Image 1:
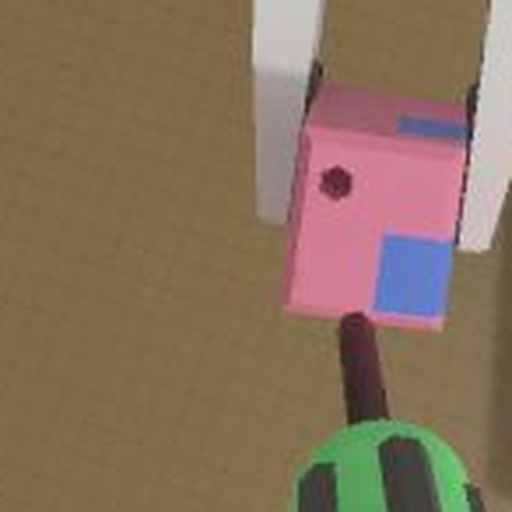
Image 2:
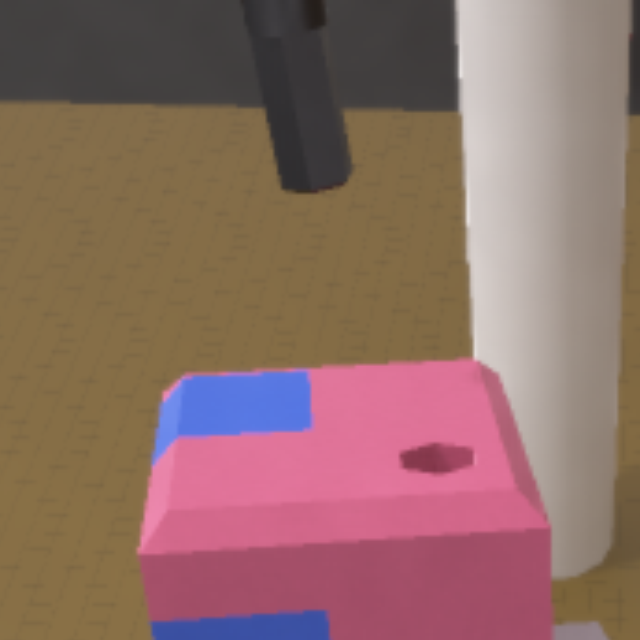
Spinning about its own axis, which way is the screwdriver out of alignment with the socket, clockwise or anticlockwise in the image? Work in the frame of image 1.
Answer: It's out clockwise.
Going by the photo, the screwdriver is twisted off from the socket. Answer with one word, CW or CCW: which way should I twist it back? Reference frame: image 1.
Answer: CCW
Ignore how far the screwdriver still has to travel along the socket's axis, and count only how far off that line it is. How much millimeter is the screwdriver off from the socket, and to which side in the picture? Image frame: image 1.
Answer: 8 mm to the right
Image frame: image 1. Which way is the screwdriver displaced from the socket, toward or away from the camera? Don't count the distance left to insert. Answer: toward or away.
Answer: away
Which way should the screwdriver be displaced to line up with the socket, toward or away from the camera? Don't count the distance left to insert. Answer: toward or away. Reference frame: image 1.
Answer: toward
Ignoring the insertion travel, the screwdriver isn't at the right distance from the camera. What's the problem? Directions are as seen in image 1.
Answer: It's too far from the camera.
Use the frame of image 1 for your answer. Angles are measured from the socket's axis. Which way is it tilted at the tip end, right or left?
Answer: left
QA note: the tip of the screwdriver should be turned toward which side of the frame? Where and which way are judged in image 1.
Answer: Right
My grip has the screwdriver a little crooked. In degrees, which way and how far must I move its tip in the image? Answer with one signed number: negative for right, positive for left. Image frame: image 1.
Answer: -6°
